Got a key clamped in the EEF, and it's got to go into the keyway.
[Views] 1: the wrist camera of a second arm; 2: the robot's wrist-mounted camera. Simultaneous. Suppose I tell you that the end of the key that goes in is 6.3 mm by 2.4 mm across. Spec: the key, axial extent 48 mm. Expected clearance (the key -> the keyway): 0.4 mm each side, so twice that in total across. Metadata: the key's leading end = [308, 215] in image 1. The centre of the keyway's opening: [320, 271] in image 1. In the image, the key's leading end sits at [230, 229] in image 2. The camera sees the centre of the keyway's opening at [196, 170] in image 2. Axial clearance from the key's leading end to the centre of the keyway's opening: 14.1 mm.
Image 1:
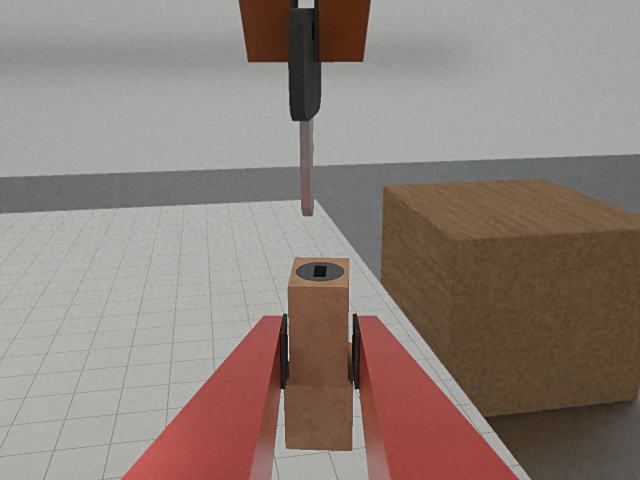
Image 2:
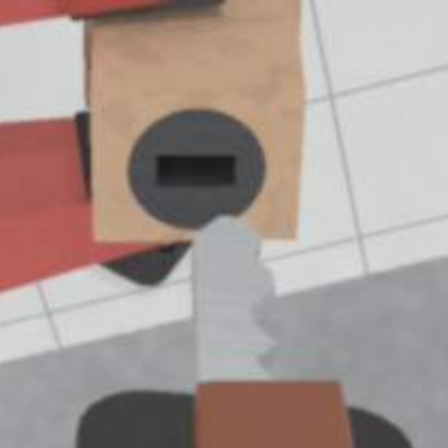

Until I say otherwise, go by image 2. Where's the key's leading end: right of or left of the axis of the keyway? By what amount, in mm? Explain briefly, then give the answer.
Leading end at [230, 229], keyway at [196, 170]
Gap along the axis ≈ 14.1 mm
Pushed straight in, it lands at [225, 140]
Its miss has a component of 30.0 px right
Scale that way ≈ 11.43 px/mm
Offset = 30.0 / 11.43 = 2.6 mm
Answer: 2.6 mm right
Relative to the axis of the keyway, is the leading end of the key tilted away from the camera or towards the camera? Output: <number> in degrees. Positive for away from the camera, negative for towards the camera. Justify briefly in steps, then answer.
If it were straight, the key would be seen about 33° from end-on
It's seen about 33° from end-on
Its rear end leans 33 - 33 = 0°
Answer: 0
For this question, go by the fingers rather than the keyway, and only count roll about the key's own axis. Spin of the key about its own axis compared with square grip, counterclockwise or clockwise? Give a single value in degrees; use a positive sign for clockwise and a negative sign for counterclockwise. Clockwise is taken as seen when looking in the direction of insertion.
6
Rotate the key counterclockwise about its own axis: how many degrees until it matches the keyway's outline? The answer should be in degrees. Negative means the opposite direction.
6
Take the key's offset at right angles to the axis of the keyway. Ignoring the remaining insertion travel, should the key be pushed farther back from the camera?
Yes.
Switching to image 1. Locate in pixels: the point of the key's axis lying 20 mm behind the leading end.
[307, 134]
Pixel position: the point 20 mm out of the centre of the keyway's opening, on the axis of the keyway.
[319, 194]
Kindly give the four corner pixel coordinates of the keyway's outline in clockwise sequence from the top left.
[314, 265], [326, 266], [325, 277], [312, 276]
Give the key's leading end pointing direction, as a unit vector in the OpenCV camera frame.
[0.01, 0.94, 0.35]
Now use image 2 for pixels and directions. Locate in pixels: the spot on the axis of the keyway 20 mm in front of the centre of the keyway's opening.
[201, 302]
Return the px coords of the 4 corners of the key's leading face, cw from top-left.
[220, 216], [243, 217], [239, 242], [216, 240]
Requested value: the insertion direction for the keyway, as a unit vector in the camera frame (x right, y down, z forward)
[0.03, -0.70, 0.72]
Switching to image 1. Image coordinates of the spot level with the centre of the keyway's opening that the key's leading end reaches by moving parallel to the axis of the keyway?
[308, 267]
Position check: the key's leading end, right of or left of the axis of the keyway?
Left
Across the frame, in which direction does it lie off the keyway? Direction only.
left
